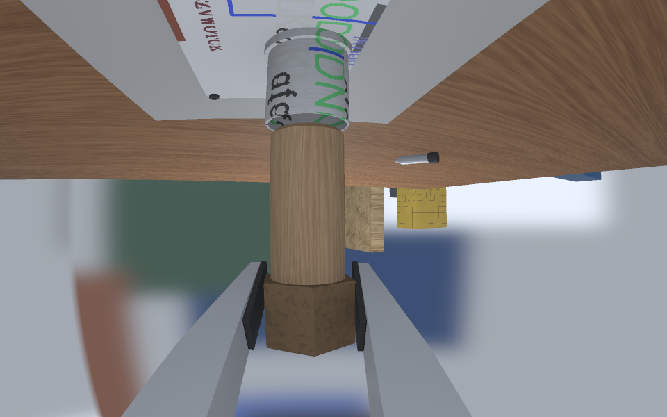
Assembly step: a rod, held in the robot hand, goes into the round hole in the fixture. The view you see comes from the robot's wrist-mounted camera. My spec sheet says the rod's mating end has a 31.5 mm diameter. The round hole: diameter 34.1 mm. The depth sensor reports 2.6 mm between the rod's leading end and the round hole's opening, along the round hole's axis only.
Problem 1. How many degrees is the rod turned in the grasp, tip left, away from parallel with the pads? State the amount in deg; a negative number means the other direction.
0
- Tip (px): (307, 131)
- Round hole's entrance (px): (307, 125)
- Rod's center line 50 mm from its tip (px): (307, 248)
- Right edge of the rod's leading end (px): (339, 131)
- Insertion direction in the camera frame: [0.00, -1.00, 0.02]
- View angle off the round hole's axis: 74°
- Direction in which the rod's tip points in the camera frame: [0.00, -1.00, 0.02]
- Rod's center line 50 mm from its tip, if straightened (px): (307, 248)
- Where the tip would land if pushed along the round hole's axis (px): (307, 125)
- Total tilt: 0°
